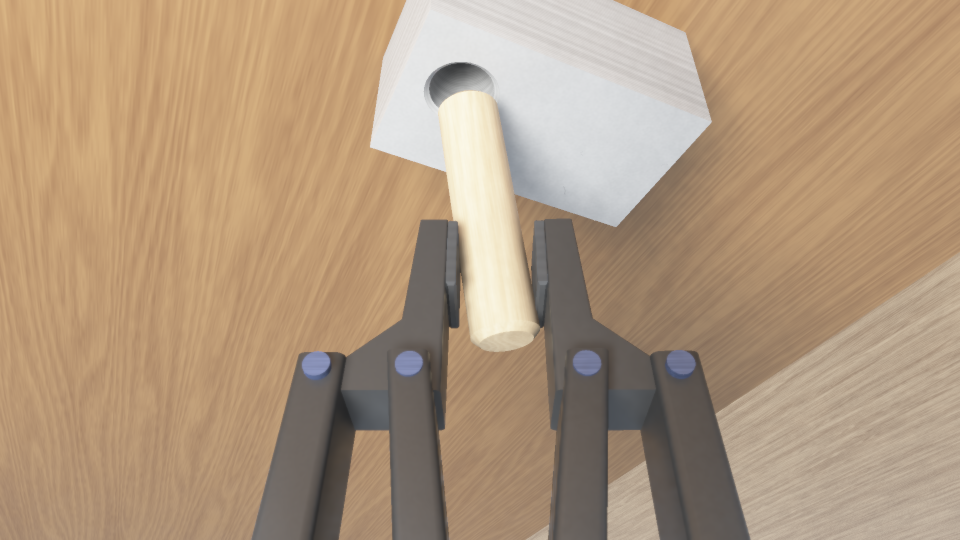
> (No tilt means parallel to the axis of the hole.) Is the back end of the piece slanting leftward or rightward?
It slants rightward.

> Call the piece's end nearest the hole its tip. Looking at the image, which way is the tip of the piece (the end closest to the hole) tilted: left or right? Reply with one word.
left

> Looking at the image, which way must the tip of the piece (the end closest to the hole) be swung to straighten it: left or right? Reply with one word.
right

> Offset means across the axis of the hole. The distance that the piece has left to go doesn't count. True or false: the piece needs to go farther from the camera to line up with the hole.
False

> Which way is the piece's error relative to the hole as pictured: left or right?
Right

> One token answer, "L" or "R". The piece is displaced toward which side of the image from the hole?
R

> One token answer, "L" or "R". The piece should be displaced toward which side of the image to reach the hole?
L

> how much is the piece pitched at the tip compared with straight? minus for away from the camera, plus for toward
+11°
